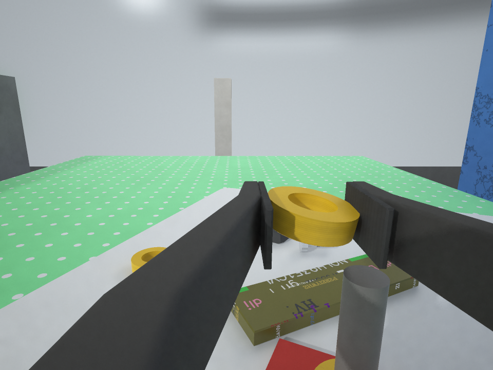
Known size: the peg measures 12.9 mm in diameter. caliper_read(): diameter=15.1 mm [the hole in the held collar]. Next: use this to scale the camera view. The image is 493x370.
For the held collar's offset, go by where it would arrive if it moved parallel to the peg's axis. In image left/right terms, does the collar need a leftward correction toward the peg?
No

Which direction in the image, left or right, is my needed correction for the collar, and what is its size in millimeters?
Right, 18.3 mm

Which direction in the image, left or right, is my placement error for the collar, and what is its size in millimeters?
Left, 18.3 mm

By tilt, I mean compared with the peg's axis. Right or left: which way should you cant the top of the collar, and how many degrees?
Left, 10 degrees

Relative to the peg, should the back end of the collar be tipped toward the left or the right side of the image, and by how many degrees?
Toward the left side, 10 degrees

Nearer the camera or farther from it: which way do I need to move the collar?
Nearer the camera.

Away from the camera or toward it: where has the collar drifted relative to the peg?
Away from it

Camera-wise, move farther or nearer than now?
Nearer
